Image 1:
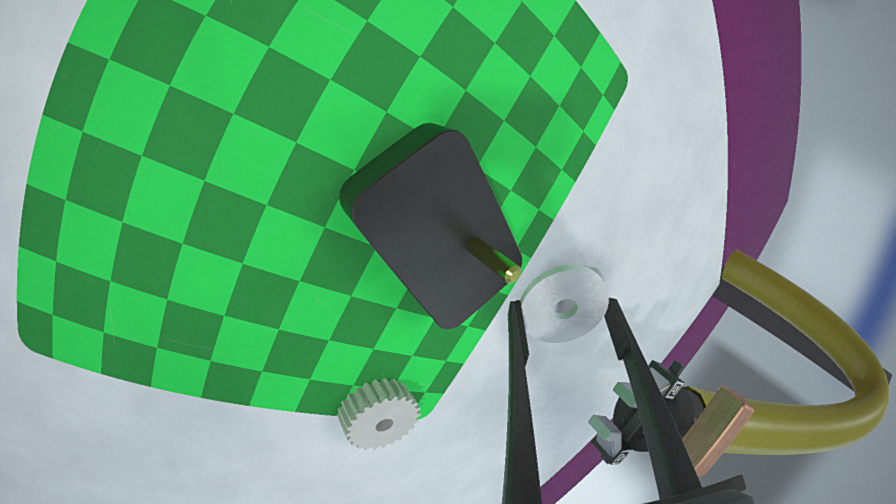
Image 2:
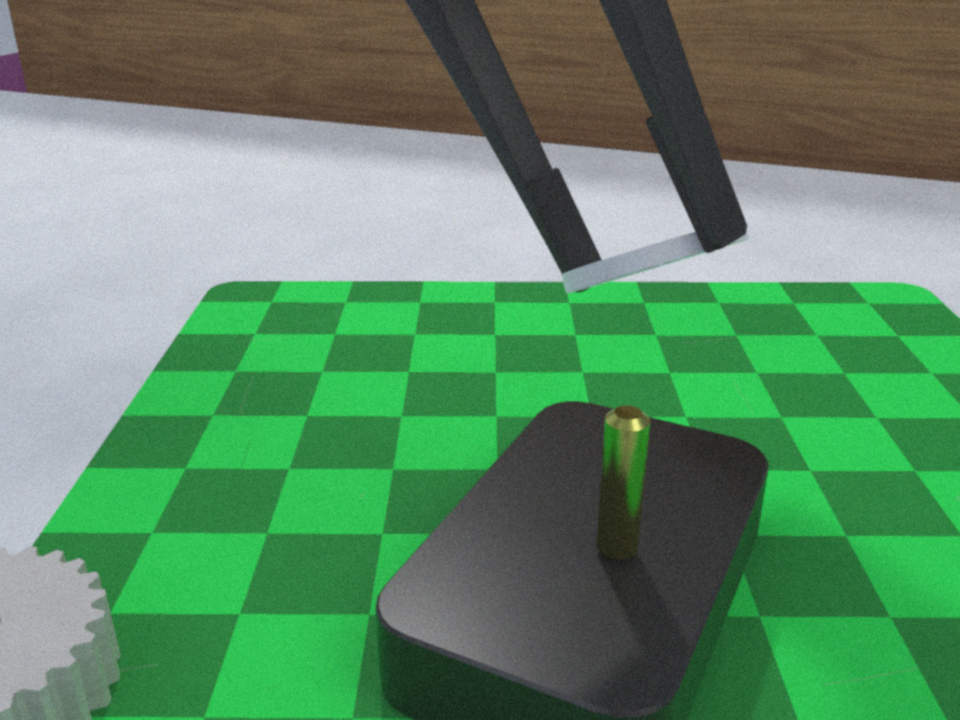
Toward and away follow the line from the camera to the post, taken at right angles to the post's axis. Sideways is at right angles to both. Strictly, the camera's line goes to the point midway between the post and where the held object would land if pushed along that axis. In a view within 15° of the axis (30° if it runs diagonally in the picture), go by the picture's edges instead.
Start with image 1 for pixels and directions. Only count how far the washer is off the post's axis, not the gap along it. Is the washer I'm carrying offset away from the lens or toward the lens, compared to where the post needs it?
It's offset toward the lens.
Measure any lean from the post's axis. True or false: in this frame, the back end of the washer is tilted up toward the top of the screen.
False
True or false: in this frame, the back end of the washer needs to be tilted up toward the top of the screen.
True
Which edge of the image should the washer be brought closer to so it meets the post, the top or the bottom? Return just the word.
bottom
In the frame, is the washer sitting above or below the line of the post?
Above
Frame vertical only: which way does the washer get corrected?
Toward the bottom
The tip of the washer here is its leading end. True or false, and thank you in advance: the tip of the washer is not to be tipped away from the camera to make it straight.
True
